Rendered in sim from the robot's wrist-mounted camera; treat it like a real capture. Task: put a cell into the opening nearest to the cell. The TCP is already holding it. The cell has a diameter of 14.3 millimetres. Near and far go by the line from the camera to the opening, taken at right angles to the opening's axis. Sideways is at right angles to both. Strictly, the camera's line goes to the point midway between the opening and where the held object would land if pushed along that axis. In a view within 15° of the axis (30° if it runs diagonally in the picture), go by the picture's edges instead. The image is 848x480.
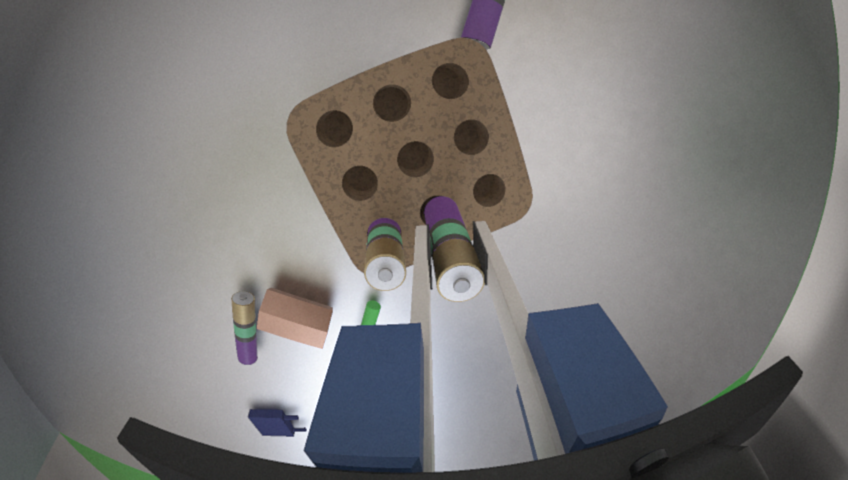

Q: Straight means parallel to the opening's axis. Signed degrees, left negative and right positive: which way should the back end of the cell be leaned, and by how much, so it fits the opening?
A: +5°

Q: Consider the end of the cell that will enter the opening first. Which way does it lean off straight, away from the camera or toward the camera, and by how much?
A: Toward the camera, 3°

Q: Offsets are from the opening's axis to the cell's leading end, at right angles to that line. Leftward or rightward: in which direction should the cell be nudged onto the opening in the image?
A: Leftward

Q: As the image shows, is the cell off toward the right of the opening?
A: Yes
